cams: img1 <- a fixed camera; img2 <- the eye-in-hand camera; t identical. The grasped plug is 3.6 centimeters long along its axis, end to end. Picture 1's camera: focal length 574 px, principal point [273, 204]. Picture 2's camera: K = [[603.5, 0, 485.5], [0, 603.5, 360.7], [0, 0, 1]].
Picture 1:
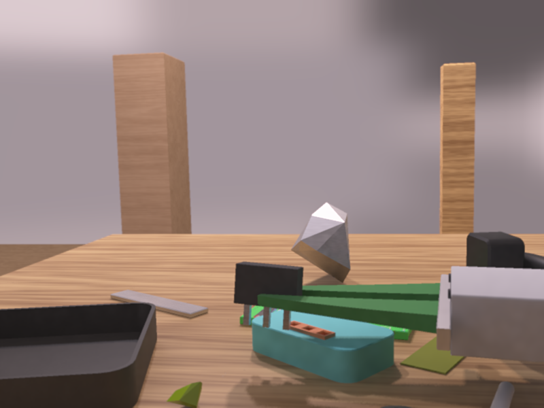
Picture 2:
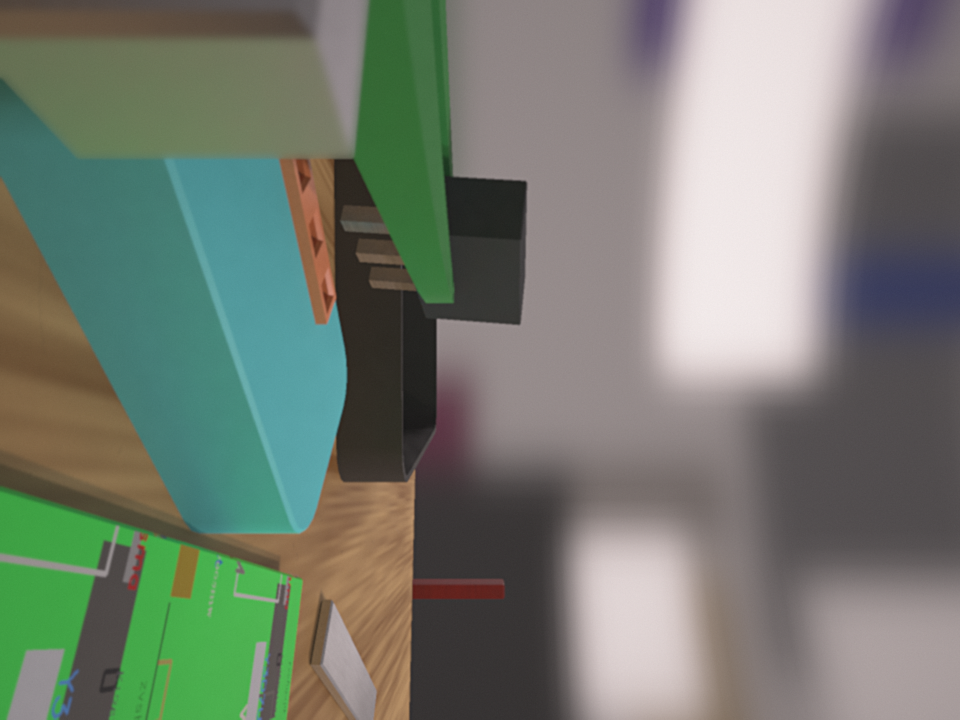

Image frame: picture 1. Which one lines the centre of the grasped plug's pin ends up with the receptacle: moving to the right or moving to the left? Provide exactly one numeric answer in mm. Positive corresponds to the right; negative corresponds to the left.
25

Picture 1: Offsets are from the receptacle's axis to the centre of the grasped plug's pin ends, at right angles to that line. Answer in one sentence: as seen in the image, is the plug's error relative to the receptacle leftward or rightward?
Its error is leftward.

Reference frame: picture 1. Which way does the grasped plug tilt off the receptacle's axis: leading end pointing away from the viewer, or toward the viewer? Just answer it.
toward

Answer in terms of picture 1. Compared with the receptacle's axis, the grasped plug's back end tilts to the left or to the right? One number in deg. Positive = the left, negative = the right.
-4

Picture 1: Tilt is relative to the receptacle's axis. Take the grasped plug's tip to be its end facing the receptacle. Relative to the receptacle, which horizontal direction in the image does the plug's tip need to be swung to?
Right

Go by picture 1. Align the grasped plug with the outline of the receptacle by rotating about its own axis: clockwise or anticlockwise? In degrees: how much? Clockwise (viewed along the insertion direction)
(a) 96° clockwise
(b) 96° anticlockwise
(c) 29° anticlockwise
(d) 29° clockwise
d

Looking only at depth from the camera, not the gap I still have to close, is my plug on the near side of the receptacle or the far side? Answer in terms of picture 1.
It's on the near side.

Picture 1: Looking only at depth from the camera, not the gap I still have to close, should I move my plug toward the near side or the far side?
Toward the far side.
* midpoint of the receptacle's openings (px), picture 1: [308, 328]
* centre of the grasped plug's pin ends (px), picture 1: [266, 326]
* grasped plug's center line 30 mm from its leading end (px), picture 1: [269, 275]
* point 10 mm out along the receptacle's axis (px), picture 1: [308, 311]
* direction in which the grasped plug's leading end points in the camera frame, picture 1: [-0.05, 1.00, 0.02]
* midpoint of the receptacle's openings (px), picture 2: [316, 233]
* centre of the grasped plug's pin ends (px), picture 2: [359, 250]
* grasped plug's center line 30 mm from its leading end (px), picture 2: [496, 259]
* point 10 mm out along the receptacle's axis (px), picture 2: [373, 233]
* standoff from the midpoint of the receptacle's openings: 2 mm
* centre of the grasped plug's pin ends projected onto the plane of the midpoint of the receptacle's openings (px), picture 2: [348, 250]
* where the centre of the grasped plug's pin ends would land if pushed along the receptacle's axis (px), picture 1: [266, 330]

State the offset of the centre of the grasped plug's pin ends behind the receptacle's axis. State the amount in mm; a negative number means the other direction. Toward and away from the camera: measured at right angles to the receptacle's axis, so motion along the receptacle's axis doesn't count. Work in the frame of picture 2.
25
